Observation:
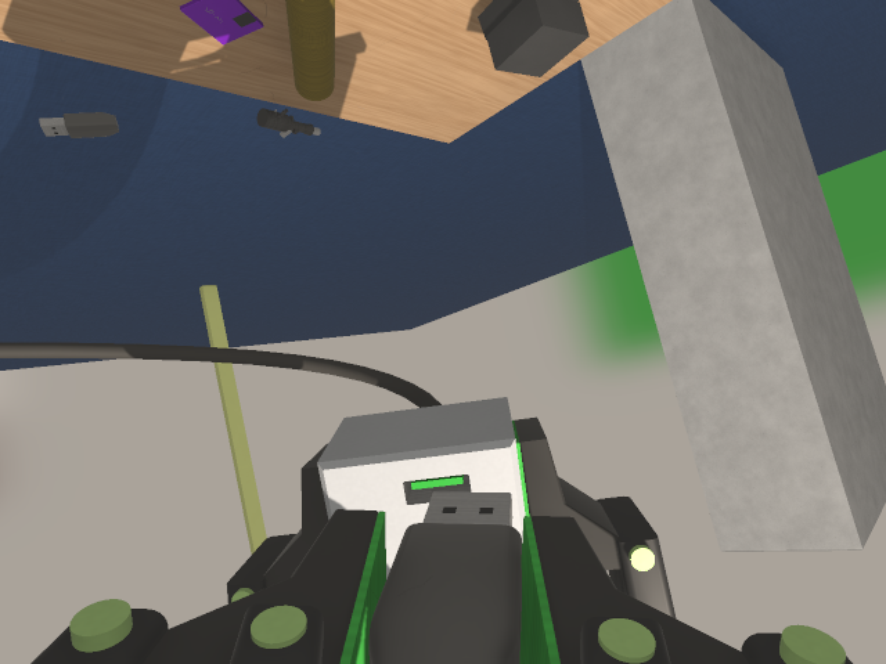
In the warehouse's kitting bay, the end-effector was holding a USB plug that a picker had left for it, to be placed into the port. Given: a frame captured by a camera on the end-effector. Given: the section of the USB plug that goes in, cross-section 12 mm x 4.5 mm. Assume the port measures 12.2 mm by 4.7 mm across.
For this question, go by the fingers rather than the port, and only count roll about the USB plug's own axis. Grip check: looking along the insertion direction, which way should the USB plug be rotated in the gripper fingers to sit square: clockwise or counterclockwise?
Clockwise

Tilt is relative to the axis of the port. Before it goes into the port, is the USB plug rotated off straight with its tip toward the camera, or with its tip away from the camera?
It's rotated with its tip toward the camera.

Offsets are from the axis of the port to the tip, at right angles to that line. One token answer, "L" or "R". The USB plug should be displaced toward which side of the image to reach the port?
L

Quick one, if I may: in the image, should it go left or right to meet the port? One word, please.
left

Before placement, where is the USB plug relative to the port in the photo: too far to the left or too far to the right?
It's too far to the right.

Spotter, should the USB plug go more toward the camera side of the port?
No

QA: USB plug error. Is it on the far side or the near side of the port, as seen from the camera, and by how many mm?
Near side, 7 mm

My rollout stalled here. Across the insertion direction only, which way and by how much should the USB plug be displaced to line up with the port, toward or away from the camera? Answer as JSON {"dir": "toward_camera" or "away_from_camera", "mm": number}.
{"dir": "away_from_camera", "mm": 7}

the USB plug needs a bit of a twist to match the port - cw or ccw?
ccw

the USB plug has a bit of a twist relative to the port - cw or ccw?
cw

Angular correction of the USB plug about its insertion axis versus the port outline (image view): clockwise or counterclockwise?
counterclockwise

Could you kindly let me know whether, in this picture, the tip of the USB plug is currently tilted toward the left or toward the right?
The tip is tilted toward the right.
